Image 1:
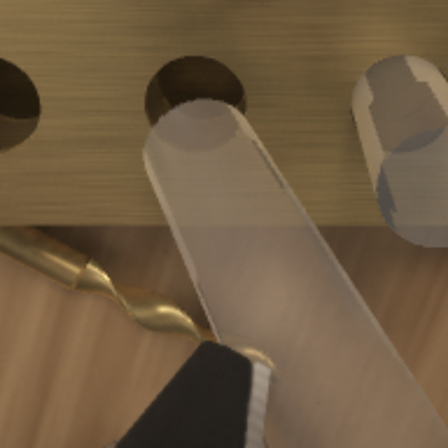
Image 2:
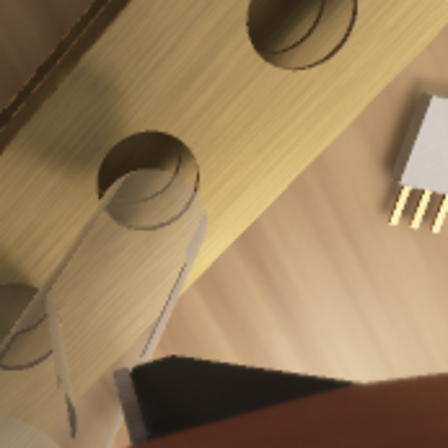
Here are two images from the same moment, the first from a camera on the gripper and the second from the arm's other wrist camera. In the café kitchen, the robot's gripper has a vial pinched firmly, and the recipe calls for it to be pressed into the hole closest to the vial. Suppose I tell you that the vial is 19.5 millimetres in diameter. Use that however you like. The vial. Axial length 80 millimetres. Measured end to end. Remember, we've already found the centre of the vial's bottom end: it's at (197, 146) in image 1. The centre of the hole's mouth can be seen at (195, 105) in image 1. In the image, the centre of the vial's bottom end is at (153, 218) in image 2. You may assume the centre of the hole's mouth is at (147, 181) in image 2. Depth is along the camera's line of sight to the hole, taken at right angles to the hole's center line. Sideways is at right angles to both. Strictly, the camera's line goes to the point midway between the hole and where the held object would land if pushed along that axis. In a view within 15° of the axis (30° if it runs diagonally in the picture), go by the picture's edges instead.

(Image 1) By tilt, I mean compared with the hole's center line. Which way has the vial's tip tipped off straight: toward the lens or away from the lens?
Toward the lens, by 6°.
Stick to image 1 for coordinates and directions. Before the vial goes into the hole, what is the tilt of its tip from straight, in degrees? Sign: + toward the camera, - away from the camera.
+6°
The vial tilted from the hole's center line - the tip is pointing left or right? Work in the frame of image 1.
left
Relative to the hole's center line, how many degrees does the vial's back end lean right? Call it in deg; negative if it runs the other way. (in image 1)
+21
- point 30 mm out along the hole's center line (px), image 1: (181, 157)
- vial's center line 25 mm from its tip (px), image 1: (239, 226)
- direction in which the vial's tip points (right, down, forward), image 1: [-0.32, -0.44, 0.84]
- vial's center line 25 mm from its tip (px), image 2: (118, 280)
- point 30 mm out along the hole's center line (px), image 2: (172, 227)
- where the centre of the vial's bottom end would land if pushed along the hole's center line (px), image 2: (137, 186)
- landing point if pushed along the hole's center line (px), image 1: (205, 109)
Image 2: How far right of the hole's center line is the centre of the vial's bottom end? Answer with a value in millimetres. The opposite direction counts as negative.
-2.2
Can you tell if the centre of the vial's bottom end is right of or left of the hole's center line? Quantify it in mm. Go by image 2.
left, 2.2 mm
